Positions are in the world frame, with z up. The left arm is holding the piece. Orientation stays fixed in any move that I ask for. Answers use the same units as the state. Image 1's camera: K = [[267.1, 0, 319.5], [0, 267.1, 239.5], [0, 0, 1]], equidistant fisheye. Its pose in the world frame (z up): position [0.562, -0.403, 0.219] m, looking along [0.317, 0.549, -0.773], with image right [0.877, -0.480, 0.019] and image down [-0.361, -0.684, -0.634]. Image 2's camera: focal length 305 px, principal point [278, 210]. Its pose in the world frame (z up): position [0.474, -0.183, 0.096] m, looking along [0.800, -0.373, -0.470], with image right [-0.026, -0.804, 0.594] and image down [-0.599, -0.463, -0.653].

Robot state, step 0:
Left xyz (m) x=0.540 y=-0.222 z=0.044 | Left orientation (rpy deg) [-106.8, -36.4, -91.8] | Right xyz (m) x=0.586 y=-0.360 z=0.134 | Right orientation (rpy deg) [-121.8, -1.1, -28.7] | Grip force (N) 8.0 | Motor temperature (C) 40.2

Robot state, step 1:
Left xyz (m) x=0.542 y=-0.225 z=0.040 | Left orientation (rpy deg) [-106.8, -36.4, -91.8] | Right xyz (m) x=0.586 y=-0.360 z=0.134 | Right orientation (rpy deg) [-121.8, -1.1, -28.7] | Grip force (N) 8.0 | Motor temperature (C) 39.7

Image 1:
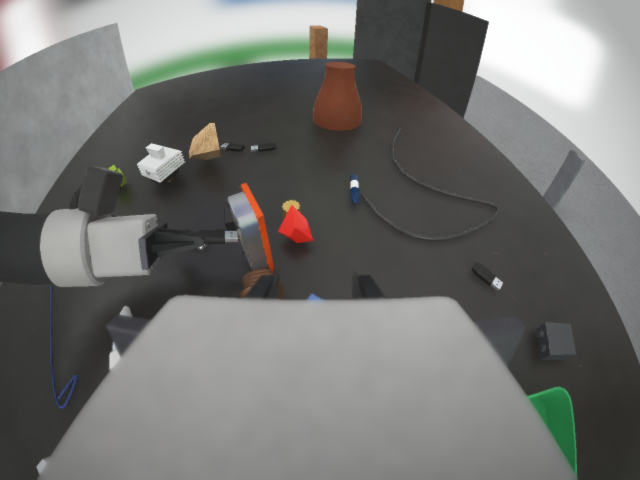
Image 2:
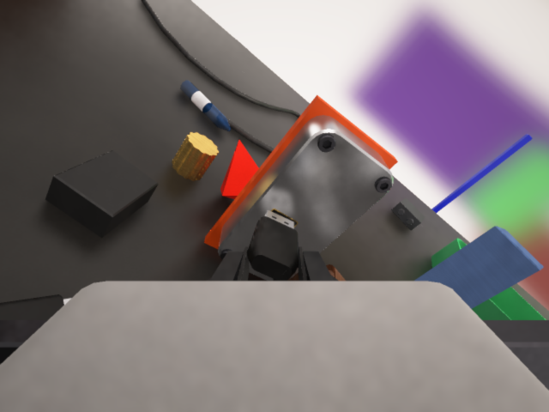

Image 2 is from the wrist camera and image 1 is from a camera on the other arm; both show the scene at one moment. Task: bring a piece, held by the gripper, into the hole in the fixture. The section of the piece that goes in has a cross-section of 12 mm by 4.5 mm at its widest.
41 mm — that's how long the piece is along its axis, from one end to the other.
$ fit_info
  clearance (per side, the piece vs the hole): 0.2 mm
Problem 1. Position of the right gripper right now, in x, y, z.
x=0.586 y=-0.360 z=0.134

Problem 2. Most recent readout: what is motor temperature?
39.7 C

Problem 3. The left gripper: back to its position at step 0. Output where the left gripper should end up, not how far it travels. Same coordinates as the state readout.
x=0.540 y=-0.222 z=0.044

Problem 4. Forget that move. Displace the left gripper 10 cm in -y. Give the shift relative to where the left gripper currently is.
x=0.000 y=-0.100 z=0.000
